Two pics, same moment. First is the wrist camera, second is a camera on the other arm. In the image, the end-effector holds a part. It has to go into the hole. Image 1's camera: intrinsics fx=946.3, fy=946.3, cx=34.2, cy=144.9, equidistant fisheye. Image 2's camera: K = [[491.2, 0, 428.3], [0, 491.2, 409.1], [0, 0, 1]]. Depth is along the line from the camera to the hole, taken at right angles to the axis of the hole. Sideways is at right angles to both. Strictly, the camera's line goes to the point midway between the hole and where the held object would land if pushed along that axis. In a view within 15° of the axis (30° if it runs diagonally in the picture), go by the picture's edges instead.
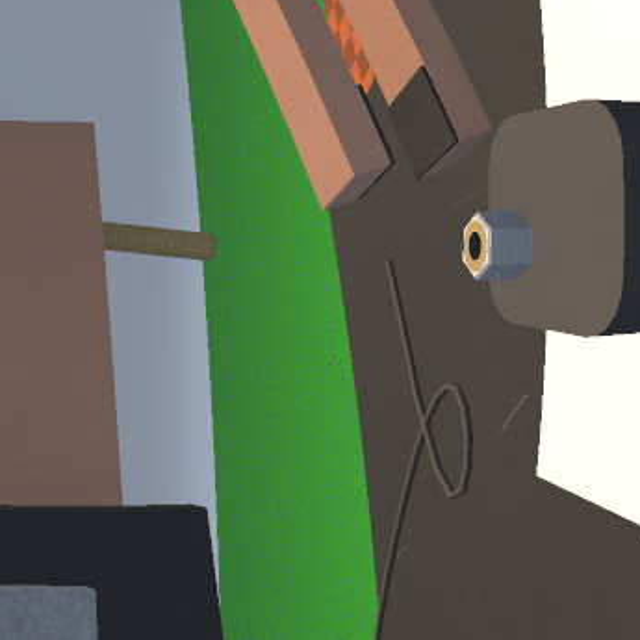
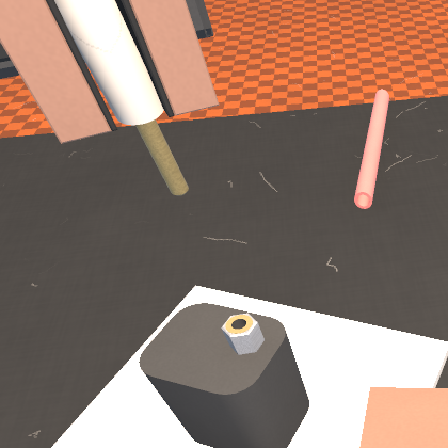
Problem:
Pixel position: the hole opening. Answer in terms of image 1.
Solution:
(475, 246)

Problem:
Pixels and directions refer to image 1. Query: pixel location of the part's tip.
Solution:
(215, 247)

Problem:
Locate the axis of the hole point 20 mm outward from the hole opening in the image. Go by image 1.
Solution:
(356, 247)

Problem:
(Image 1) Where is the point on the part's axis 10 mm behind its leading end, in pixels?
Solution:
(146, 240)

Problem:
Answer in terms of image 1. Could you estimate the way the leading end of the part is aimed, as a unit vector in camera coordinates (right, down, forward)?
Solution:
[0.99, 0.12, -0.03]

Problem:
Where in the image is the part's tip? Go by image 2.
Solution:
(180, 191)

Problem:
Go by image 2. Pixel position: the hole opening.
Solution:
(239, 324)

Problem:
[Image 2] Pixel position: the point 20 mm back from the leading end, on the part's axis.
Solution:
(134, 101)

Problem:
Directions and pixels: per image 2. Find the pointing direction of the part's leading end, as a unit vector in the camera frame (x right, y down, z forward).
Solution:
[0.01, 0.50, 0.87]

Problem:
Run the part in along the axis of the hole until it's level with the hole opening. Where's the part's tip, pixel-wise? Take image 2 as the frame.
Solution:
(238, 324)

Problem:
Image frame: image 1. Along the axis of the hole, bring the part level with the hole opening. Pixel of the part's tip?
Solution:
(475, 245)

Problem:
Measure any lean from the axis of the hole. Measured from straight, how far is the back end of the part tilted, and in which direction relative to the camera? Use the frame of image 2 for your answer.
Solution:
5°, toward the camera

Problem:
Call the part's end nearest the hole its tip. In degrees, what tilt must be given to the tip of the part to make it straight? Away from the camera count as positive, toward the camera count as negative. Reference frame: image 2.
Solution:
-5°

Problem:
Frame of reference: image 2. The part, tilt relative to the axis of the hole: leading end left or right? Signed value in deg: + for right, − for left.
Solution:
3

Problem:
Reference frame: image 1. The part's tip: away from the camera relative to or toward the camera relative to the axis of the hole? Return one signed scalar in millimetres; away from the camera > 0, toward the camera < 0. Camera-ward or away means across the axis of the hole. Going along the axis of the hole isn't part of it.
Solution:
-0.1
